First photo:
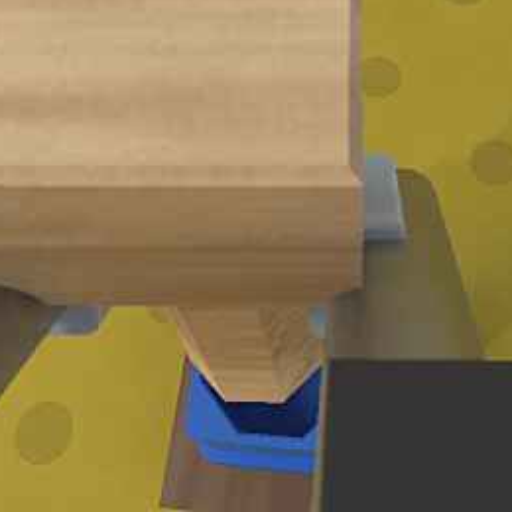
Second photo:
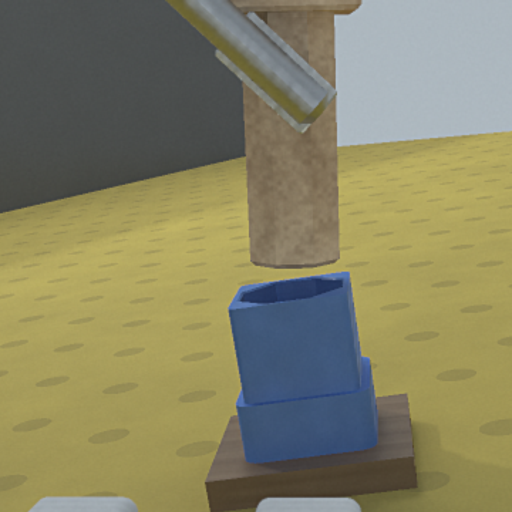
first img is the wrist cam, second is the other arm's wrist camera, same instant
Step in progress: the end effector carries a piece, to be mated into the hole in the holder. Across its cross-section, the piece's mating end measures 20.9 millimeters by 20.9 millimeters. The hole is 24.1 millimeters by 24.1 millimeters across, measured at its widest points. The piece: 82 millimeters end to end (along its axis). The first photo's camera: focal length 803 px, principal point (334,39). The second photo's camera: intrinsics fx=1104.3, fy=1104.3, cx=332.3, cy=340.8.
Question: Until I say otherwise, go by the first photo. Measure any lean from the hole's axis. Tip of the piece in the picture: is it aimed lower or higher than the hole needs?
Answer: lower
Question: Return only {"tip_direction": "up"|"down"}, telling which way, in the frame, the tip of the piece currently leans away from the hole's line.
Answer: {"tip_direction": "down"}
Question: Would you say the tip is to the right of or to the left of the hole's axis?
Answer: left
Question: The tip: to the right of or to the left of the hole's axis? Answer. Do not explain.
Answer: left
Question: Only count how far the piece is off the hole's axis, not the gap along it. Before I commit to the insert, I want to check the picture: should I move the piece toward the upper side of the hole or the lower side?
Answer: Move it toward the lower side in the picture.
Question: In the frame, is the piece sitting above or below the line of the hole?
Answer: Above
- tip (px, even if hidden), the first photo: (260,333)
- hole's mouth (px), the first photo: (279,353)
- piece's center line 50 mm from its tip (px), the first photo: (216,186)
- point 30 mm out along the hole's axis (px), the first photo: (259,313)
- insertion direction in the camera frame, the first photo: [0.03, 0.51, 0.86]
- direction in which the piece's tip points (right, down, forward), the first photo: [0.02, 0.61, 0.79]
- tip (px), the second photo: (295,261)
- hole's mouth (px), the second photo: (291,289)
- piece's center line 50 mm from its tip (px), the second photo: (288,43)
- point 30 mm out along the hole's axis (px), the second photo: (271,163)
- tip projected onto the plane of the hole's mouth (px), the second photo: (298,286)
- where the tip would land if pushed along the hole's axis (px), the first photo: (264,341)
